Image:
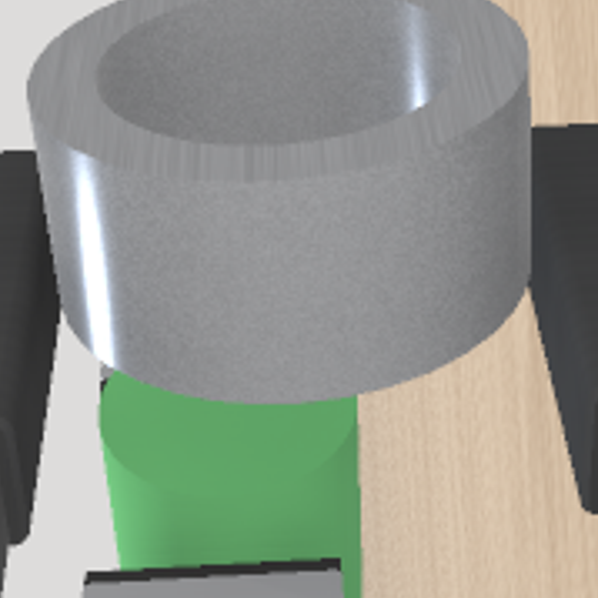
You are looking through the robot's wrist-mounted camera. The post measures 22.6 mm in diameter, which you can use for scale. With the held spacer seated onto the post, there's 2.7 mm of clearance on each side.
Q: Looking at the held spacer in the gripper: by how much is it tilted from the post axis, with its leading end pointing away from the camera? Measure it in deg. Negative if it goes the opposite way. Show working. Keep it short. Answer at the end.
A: If it were straight, the held spacer would be seen about 51° from end-on
It's seen about 58° from end-on
Its back end leans 58 - 51 = 7° further from the camera, so its leading end points nearer to the camera
So: -7

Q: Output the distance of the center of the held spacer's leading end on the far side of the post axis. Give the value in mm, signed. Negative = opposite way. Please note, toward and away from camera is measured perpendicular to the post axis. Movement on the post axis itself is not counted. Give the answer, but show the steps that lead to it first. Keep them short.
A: Leading end at (295, 267), post at (228, 402)
Gap along the axis ≈ 15.9 mm
Pushed straight on, it lands at (303, 409)
Its miss has a component of 12.6 px nearer to the camera
Scale that way ≈ 7.88 px/mm
Offset = 12.6 / 7.88 = 1.6 mm
So: -1.6
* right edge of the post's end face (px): (356, 393)
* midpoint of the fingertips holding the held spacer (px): (290, 194)
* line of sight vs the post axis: 47°
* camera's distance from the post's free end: 15.8 cm
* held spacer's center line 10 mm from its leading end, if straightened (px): (290, 167)
